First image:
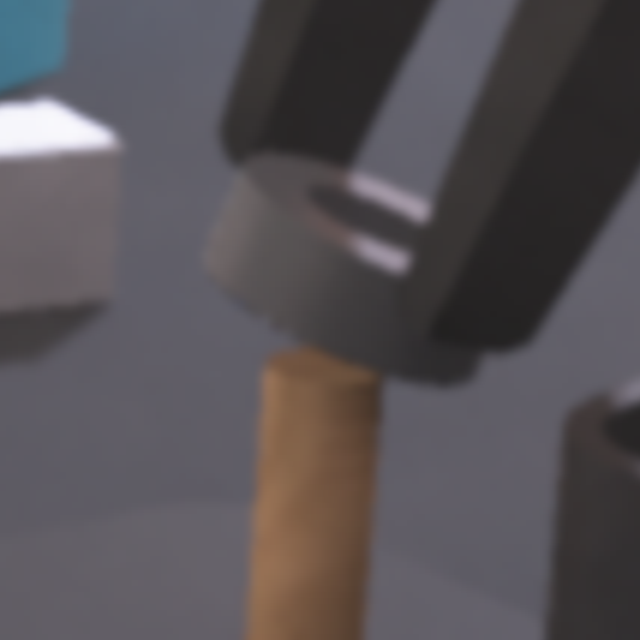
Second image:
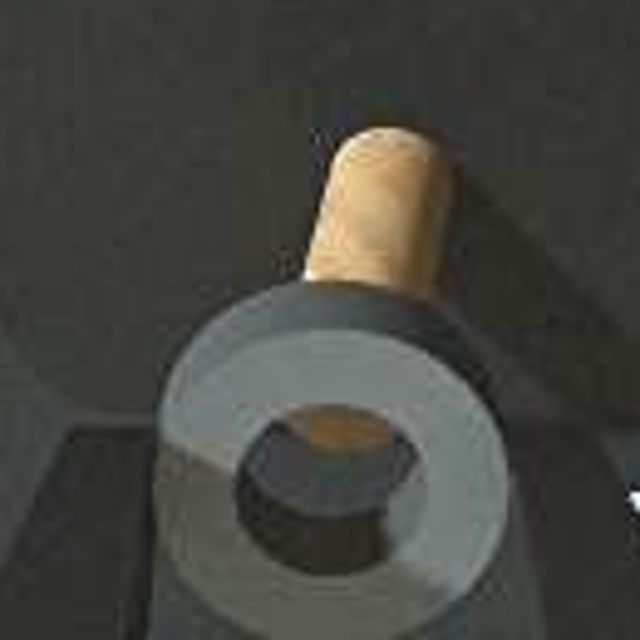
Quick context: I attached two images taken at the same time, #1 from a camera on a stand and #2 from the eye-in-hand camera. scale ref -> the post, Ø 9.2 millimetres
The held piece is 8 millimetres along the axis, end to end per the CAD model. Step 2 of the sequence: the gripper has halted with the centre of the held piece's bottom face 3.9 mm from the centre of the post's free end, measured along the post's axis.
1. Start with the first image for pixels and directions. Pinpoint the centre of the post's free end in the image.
(325, 366)
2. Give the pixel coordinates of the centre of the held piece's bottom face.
(338, 316)
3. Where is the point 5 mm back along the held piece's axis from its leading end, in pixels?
(365, 259)
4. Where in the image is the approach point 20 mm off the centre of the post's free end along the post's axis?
(343, 114)
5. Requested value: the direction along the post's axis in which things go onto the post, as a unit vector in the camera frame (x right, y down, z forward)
[-0.03, 0.95, 0.31]
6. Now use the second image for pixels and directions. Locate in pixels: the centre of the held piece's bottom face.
(329, 433)
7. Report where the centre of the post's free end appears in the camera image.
(339, 402)
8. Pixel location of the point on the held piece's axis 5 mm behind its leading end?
(330, 468)
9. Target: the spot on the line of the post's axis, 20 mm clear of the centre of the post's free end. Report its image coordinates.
(286, 620)
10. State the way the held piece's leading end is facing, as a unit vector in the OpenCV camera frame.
[0.00, -0.34, 0.94]
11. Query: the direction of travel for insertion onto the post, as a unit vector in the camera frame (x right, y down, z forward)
[0.17, -0.59, 0.79]
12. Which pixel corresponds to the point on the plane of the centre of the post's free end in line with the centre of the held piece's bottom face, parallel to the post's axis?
(339, 393)
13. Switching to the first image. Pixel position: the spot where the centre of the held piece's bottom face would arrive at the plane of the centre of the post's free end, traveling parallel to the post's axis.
(334, 365)
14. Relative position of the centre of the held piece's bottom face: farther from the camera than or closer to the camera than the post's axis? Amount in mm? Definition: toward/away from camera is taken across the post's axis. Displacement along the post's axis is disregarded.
Farther, 0.4 mm
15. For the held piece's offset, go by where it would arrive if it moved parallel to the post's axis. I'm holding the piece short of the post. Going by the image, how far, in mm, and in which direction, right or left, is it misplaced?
0.7 mm, right
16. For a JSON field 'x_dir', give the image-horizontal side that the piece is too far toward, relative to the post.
right
